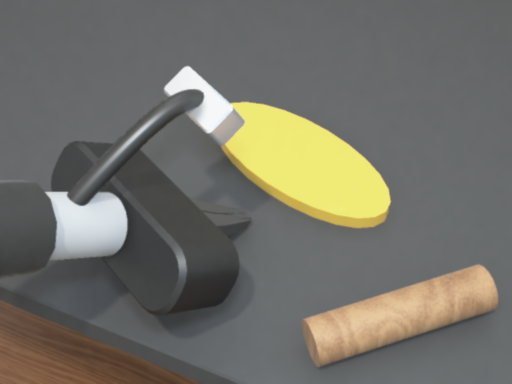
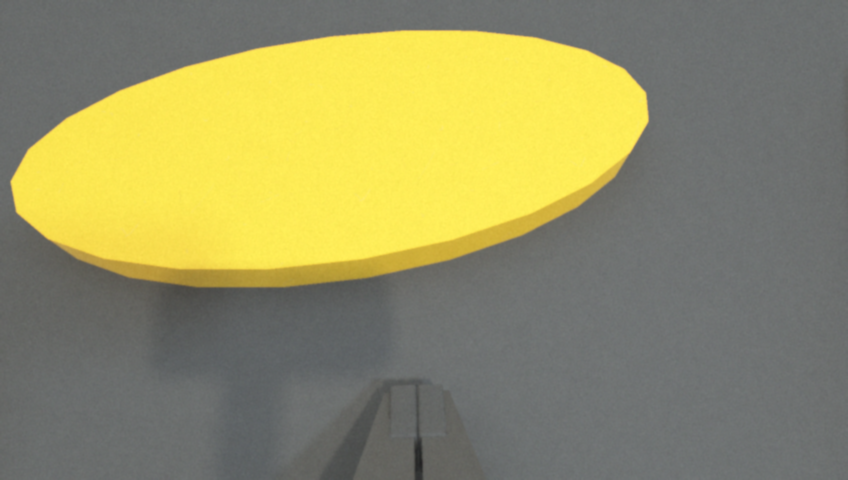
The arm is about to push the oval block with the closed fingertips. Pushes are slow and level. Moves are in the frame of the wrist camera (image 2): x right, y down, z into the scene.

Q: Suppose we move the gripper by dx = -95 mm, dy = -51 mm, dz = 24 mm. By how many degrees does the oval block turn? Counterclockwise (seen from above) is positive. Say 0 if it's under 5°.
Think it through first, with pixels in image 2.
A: The push goes from [417, 402] to [93, 204].
In image 2, it goes mostly left.
The center of mass is at [347, 148].
The push's line passes below the center of mass.
Pushing left, below the center of mass, turns it clockwise.
Answer: -13

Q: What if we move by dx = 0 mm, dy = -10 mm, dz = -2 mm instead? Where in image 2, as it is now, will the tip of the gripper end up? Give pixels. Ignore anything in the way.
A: [416, 365]

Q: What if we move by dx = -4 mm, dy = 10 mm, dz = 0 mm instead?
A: [401, 441]

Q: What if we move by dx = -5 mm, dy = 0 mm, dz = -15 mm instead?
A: [393, 423]

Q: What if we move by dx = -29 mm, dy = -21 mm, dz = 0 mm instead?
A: [298, 316]

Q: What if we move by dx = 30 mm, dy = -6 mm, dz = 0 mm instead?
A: [536, 376]
